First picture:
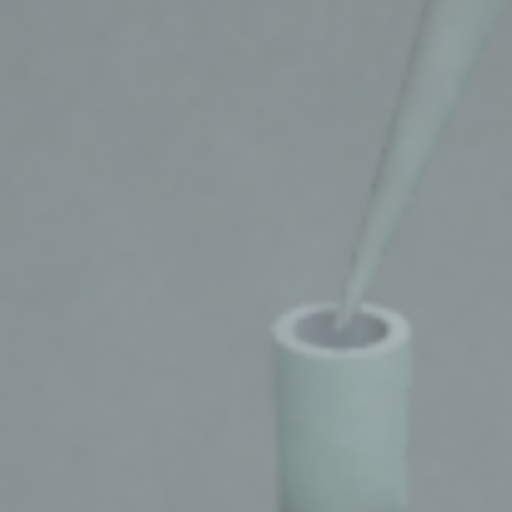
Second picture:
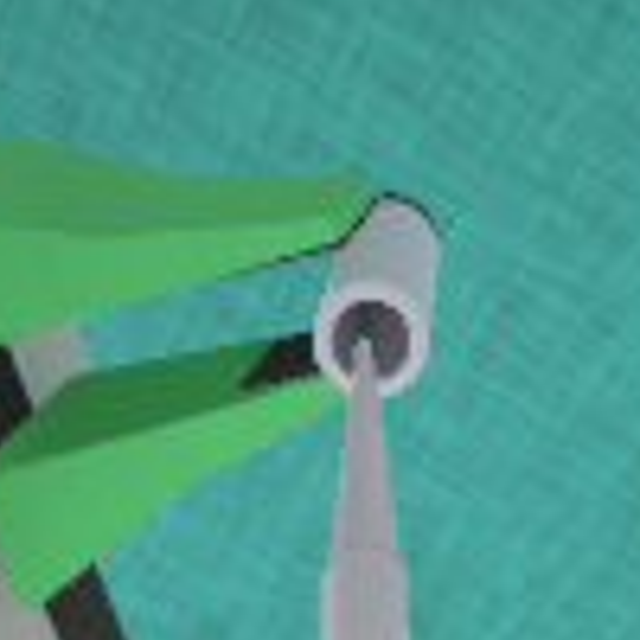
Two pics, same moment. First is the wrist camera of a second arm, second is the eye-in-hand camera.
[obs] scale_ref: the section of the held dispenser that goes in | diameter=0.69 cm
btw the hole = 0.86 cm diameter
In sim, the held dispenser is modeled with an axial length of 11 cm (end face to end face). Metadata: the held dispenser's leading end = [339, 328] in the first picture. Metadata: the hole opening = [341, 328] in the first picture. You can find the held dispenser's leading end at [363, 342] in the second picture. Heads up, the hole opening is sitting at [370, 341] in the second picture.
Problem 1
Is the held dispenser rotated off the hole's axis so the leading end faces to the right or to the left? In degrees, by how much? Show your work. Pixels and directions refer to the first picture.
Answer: Leading end at [339, 328]
20 mm back along its center line: [422, 111]
If it were straight, that would be at [341, 96]
The difference has a component of 80.9 px to the right
At about 12.58 px/mm, that's 80.9 / 12.58 = 6.4 mm
Its rear end leans asin(6.4 / 20) = 19° that way, so its leading end points to the left
Answer: Left, 19°
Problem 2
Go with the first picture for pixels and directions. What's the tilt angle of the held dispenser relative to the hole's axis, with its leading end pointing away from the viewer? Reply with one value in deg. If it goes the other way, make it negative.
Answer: +1
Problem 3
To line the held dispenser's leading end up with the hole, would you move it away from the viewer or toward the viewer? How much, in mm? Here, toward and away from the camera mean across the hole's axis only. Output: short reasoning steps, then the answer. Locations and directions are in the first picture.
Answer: The first picture: leading end at [339, 328], hole at [341, 328]
The second picture: leading end at [363, 342], hole at [370, 341]
Let g be the gap along the axis, d the offset away from the first picture's camera, and s the offset to the right in the first picture
s ≈ -0.1 mm
In the first picture it looks 0.1 mm out along the axis: 0.91 g + 0.41 d = 0.1
In the second picture it looks -0.7 mm across the axis (right is positive): 0.89 d + 0.46 s = -0.7
Solving: g = 0.4 mm, d = -0.7 mm
Answer: Away, 0.7 mm
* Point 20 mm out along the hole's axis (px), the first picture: [343, 98]
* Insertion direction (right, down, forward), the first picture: [0.00, 0.82, 0.58]
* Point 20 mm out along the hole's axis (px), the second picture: [357, 402]
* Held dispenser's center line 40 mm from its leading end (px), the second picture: [365, 604]
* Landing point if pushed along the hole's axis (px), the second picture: [364, 341]
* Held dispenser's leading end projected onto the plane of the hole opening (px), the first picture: [339, 332]
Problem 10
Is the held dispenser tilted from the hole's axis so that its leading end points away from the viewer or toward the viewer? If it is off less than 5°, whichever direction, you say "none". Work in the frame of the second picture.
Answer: Toward
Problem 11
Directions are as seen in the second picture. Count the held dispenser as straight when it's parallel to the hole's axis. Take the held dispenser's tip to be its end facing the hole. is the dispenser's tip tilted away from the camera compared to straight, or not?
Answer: no
